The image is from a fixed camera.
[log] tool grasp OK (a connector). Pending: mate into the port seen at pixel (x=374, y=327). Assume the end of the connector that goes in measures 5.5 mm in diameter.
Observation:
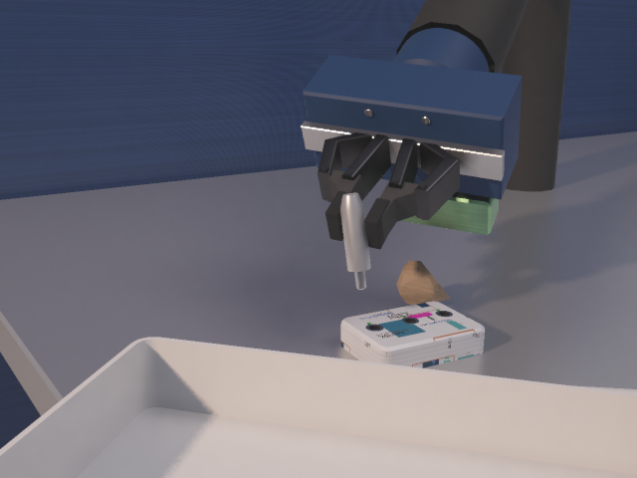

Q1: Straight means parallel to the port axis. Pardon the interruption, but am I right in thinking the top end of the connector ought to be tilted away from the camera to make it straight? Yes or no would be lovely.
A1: No

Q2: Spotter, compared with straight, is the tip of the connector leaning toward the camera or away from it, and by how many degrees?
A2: Toward the camera, 3°

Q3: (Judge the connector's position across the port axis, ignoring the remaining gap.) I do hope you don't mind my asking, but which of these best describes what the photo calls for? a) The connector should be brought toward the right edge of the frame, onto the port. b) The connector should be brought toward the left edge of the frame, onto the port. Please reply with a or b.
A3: a

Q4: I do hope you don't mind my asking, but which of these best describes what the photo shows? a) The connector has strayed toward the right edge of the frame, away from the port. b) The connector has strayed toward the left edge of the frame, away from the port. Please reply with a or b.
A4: b

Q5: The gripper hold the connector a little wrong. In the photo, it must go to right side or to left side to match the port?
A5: Right side

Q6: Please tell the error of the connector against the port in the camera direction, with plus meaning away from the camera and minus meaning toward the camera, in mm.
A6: +3.5 mm

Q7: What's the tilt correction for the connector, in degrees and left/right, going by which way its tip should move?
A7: 8° left

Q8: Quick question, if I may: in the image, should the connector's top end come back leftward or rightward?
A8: It should come back 8° rightward.
